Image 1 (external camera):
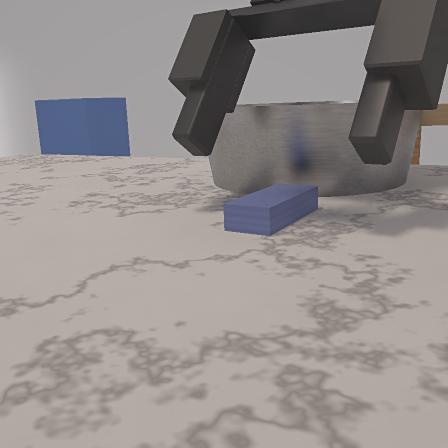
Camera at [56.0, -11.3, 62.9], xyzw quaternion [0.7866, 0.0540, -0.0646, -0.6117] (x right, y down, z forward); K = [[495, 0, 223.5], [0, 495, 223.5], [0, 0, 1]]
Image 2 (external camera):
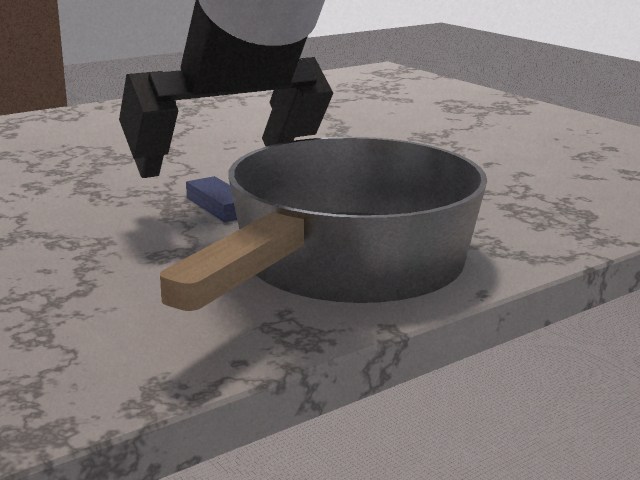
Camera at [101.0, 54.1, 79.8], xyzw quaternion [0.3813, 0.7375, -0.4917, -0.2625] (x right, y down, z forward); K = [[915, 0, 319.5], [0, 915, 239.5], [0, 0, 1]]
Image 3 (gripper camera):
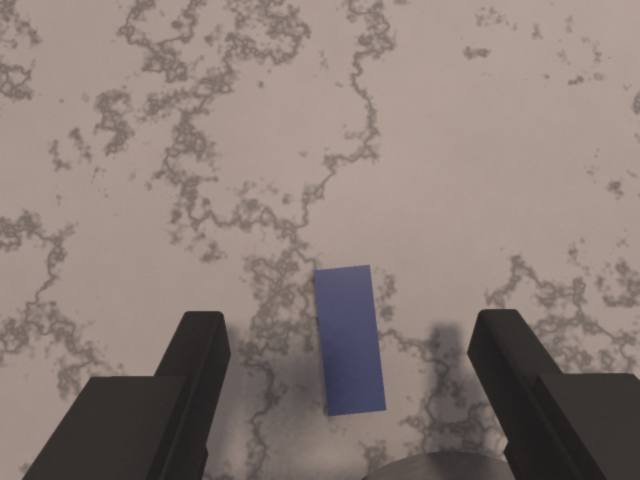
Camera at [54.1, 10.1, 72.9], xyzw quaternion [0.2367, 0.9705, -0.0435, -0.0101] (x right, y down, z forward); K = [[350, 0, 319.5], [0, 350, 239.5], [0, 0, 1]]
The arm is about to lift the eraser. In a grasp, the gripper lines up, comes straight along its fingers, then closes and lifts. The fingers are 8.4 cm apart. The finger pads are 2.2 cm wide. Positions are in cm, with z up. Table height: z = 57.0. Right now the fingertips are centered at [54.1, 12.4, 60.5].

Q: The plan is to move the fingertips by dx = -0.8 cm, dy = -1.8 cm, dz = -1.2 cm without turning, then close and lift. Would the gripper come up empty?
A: Yes

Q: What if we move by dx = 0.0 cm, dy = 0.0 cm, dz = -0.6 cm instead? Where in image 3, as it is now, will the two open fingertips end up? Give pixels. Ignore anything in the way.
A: [233, 329] and [463, 327]

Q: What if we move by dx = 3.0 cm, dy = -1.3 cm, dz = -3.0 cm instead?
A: [172, 324] and [366, 323]
